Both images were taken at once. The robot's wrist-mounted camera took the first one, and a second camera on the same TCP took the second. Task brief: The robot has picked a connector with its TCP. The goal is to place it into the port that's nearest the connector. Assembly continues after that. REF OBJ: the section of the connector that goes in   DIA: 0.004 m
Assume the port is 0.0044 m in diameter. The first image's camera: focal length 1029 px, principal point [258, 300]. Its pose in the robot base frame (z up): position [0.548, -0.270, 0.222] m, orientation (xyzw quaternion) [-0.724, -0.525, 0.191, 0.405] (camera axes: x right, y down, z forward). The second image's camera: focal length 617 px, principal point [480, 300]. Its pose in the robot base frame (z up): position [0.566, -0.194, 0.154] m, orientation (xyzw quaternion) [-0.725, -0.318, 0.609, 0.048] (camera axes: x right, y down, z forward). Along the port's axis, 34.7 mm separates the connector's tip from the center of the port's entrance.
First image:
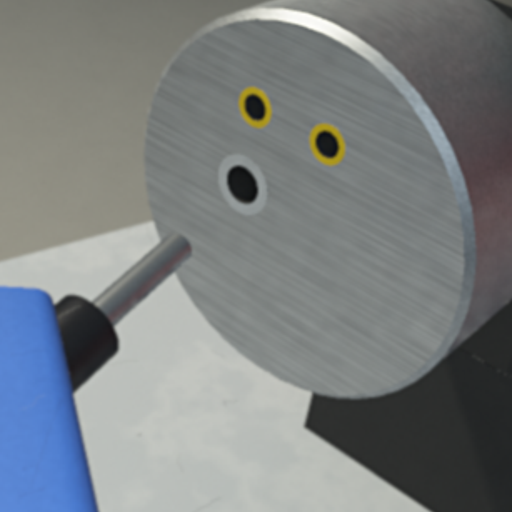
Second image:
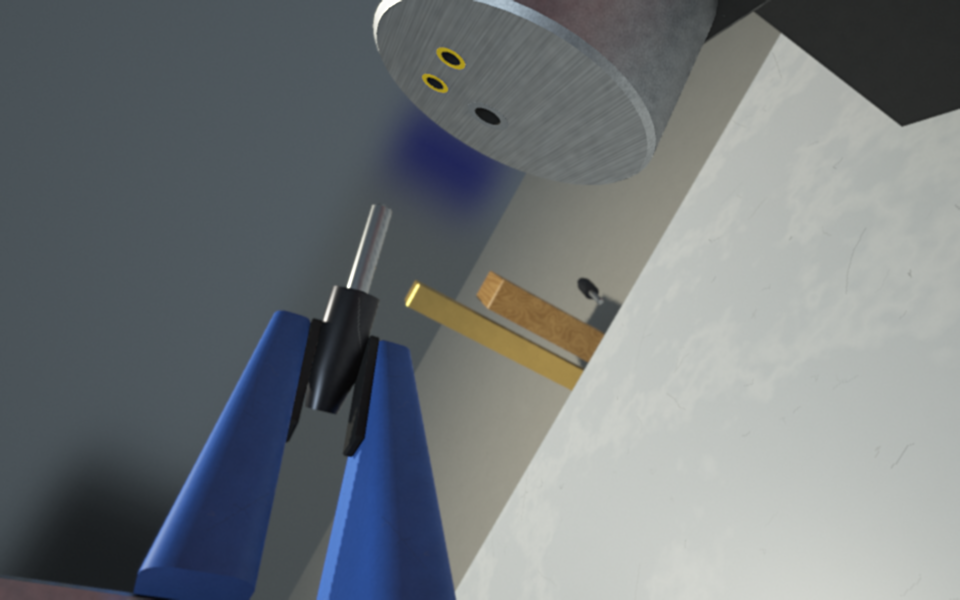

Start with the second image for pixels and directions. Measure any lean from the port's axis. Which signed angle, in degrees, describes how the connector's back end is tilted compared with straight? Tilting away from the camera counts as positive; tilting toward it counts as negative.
-5°
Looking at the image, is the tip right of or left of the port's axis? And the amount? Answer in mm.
2 mm right
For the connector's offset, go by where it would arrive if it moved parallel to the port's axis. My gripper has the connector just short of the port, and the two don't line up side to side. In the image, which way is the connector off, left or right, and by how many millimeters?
Right, 2 mm
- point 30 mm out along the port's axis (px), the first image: [194, 212]
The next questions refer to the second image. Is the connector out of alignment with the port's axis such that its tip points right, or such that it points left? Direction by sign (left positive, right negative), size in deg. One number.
+10
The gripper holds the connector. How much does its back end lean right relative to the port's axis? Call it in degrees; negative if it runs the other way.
+10
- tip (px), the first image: [182, 243]
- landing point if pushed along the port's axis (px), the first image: [337, 160]
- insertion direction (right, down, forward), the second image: [0.43, -0.89, 0.16]
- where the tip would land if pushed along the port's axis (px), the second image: [460, 58]
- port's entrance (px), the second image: [450, 58]
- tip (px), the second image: [383, 206]
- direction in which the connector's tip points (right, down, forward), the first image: [0.56, -0.57, 0.60]
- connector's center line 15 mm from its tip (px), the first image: [105, 311]
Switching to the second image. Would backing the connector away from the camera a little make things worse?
No
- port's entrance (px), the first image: [327, 144]
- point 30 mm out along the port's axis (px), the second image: [384, 183]
